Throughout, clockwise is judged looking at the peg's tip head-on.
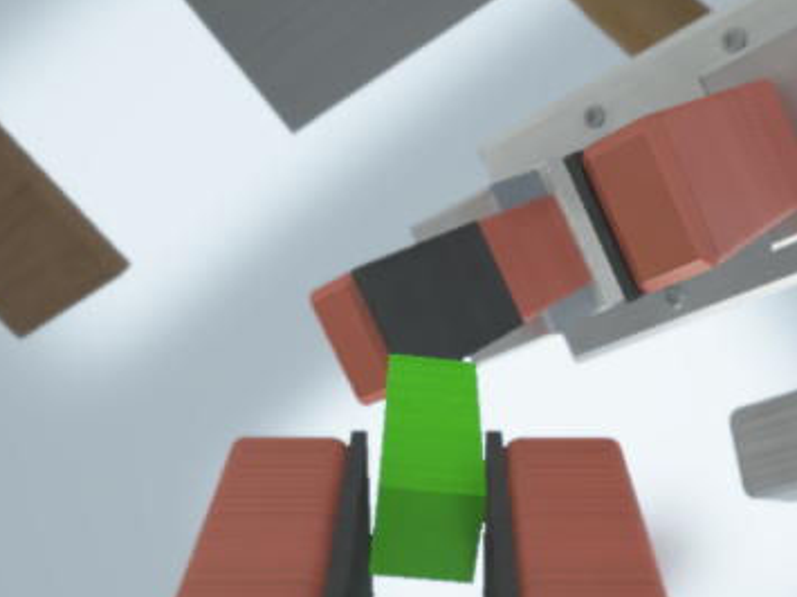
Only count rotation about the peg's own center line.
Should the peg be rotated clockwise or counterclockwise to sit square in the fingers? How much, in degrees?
Clockwise, 6 degrees
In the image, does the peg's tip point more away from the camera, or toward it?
Away
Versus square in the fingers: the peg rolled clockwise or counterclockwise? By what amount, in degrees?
Counterclockwise, 6 degrees
